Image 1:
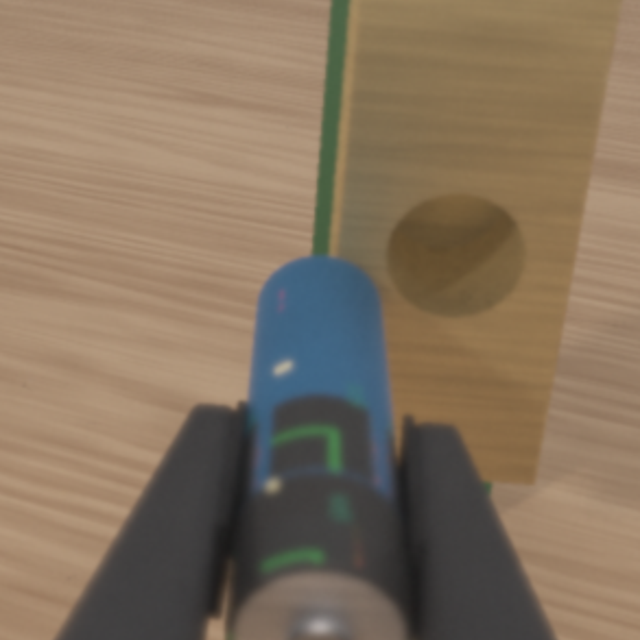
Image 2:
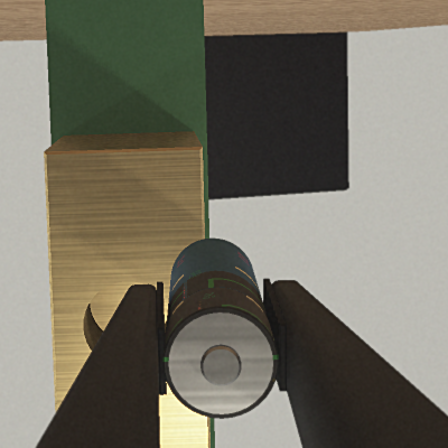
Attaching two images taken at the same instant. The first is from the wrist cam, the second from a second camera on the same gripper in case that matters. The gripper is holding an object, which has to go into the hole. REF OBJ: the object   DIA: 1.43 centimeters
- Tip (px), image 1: (319, 309)
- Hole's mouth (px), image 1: (455, 257)
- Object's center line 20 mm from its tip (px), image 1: (319, 409)
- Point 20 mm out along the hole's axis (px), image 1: (471, 350)
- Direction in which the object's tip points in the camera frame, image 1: [0.03, -0.40, 0.92]
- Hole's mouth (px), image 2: (128, 325)
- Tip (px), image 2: (212, 278)
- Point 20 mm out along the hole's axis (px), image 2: (124, 358)
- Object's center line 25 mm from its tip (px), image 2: (215, 314)
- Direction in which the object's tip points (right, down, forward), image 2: [0.04, -0.11, 0.99]
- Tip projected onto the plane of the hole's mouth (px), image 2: (212, 278)
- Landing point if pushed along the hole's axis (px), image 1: (319, 307)

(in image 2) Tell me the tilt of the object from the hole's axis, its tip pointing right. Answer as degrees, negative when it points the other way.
+2

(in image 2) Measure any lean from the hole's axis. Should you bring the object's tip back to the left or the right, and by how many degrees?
The left, 2°

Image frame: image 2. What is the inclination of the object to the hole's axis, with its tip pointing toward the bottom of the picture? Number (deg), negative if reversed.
0

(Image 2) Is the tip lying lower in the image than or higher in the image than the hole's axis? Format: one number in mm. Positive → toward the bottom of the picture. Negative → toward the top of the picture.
-8.3

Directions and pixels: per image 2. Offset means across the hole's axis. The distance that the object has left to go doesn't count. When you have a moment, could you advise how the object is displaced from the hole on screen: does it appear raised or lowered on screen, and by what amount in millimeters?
Raised, 8.3 mm
